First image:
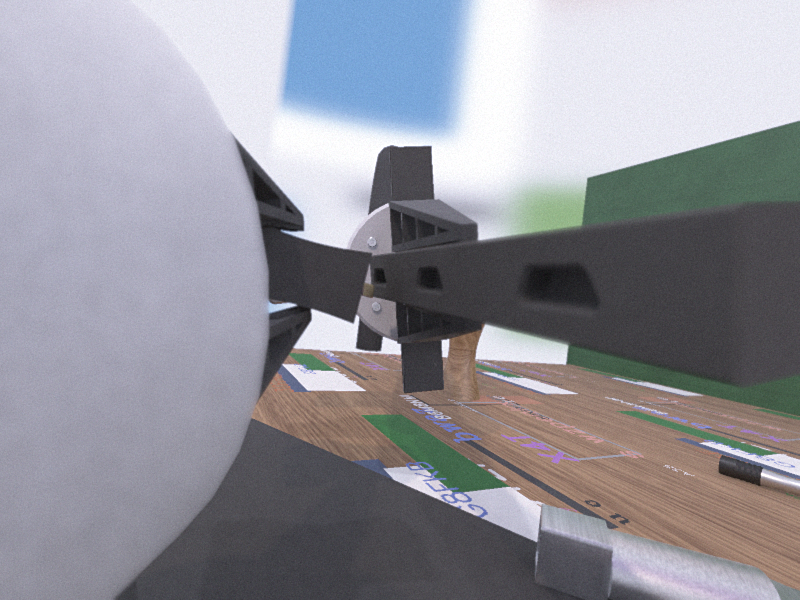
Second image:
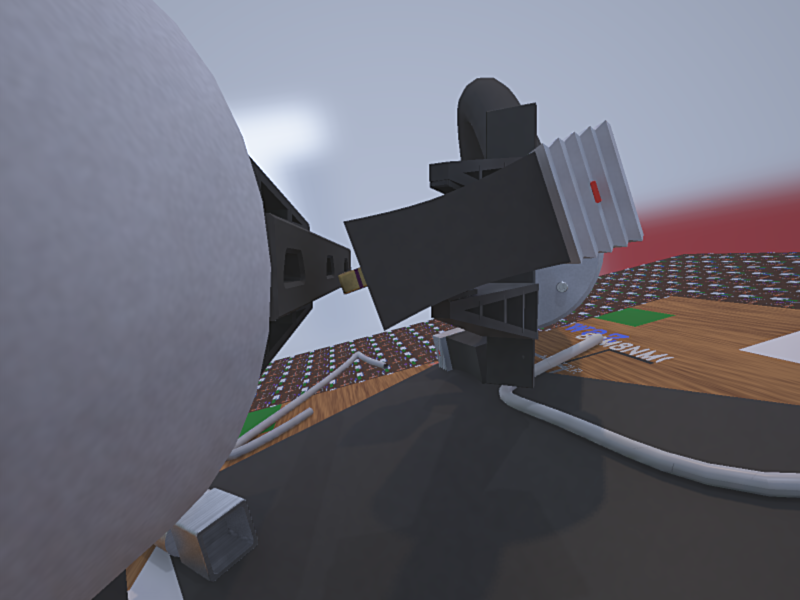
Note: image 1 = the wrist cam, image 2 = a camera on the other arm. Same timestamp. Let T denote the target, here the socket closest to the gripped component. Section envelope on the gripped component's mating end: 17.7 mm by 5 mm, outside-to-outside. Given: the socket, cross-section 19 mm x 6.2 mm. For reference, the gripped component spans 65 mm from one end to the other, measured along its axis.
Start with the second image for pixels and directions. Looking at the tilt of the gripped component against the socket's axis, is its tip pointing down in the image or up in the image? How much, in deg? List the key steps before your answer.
Tip at (343, 283)
50 mm back along its center line: (527, 216)
If it were straight, that would be at (537, 279)
The difference has a component of 63.4 px up in the image
At about 3.9 px/mm, that's 63.4 / 3.9 = 16.3 mm
Its tail end leans asin(16.3 / 50) = 19° that way, so its tip points down in the image
=> down, 19 deg

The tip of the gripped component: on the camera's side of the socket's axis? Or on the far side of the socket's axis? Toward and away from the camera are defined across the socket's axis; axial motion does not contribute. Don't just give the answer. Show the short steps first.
The second image: tip at (343, 283), socket at (295, 267)
The first image: tip at (368, 290), socket at (379, 277)
Let g be the gap along the axis, d the offset away from the second image's camera, and s the offset downward in the second image
s ≈ 4.0 mm
In the second image it looks 11.9 mm out along the axis: 0.98 g + 0.22 d - 0.01 s = 11.9
In the first image it looks 4.3 mm out along the axis: 0.96 g - 0.26 d + 0.02 s = 4.3
Solving: g = 8.7 mm, d = 15.7 mm
=> far side
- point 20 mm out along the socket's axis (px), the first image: (332, 280)
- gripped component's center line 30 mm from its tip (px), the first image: (290, 270)
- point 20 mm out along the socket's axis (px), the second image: (388, 265)
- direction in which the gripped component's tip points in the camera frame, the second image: [-0.94, 0.35, -0.01]
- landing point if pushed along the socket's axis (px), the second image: (309, 284)
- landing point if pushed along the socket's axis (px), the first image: (390, 289)
